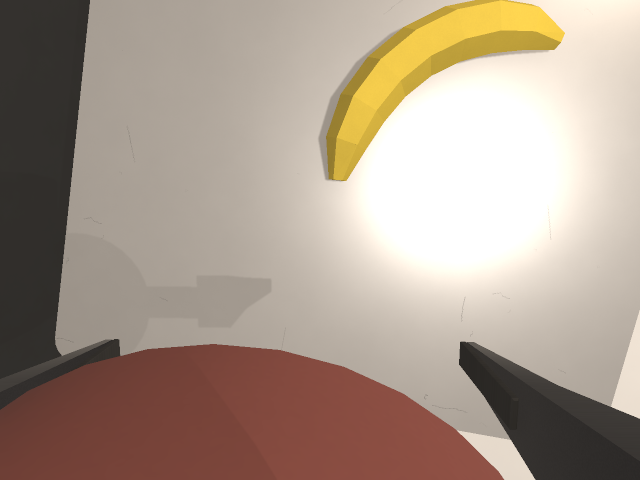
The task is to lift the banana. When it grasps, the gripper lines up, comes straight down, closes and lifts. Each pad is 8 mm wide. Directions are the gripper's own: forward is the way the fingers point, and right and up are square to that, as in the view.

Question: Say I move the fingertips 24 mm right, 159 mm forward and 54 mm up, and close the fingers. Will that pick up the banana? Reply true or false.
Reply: false

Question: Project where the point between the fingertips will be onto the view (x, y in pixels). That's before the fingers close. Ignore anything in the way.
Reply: [342, 182]

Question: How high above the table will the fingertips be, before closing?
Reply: 10 mm

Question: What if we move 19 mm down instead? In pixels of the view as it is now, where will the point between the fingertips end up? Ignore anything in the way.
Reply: [289, 409]

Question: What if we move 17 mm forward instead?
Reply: [293, 331]
